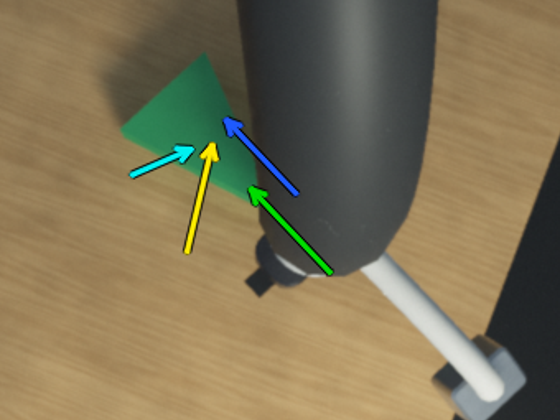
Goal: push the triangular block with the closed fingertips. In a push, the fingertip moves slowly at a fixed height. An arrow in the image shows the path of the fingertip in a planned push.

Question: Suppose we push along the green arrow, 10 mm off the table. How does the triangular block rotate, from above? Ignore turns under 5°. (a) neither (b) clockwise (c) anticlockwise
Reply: a
